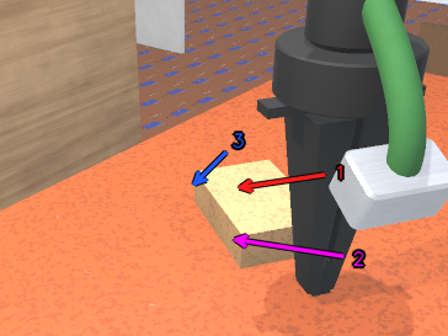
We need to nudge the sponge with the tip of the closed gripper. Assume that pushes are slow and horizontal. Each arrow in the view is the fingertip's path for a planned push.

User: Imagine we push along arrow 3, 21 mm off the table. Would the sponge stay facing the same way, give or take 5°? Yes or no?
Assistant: No
